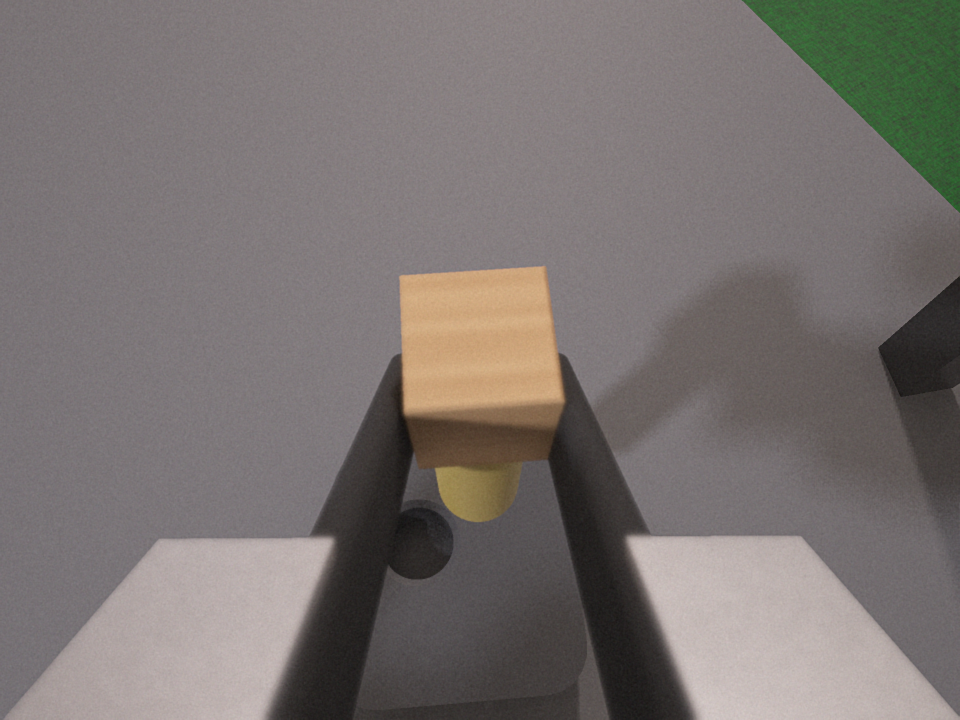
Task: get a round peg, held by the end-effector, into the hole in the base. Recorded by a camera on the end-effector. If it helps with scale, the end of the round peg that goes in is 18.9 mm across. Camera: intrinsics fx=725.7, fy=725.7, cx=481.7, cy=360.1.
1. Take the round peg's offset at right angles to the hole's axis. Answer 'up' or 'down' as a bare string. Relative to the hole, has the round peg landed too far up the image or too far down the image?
up

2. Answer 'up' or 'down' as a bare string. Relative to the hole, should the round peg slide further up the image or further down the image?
down

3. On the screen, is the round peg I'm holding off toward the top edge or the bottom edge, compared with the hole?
top

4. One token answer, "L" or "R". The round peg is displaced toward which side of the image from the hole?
R
